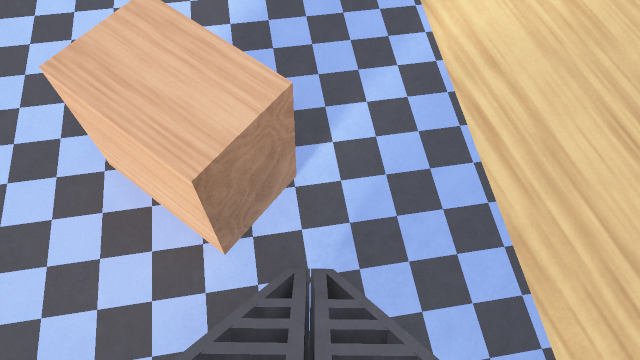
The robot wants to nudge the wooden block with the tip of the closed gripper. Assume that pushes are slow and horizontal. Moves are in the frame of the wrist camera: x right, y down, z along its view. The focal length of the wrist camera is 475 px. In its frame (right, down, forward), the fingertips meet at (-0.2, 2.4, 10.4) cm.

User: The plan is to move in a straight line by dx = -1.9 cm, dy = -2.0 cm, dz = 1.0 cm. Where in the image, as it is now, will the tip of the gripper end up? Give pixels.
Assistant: (232, 193)

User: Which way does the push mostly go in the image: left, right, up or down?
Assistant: up

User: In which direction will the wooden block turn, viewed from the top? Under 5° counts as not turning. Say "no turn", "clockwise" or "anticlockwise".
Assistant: no turn
